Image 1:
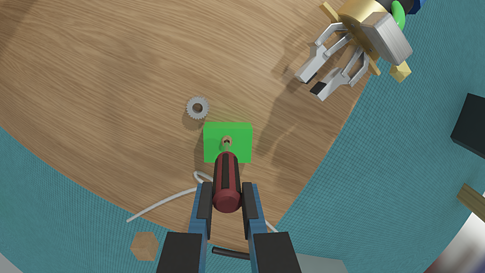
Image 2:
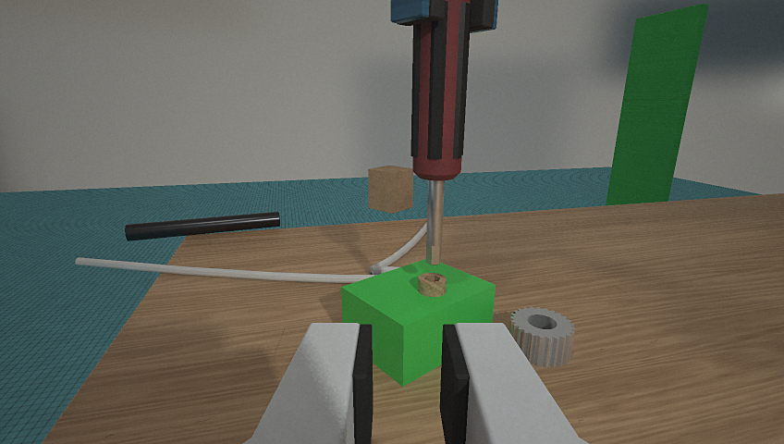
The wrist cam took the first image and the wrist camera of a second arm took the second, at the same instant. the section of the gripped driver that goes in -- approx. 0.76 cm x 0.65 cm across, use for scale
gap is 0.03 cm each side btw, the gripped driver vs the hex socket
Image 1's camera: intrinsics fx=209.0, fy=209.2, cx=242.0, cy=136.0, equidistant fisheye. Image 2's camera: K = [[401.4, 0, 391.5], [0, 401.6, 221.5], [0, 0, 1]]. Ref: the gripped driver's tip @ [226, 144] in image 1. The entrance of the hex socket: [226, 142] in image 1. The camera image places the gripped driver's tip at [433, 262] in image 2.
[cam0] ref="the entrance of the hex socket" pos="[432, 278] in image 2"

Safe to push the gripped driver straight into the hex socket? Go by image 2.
Yes. It's lined up and straight, so slide it straight in.
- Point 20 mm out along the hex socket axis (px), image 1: [226, 148]
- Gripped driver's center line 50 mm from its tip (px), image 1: [226, 163]
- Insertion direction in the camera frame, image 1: [-0.07, -0.34, 0.94]
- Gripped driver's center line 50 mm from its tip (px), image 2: [437, 160]
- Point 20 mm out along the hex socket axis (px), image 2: [433, 240]
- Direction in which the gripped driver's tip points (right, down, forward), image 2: [0.00, 0.96, 0.29]
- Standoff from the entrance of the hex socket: 8.4 mm
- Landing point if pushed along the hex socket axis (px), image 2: [432, 278]
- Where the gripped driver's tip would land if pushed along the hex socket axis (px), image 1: [226, 142]
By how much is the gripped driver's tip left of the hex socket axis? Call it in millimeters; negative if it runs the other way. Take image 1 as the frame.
0.0
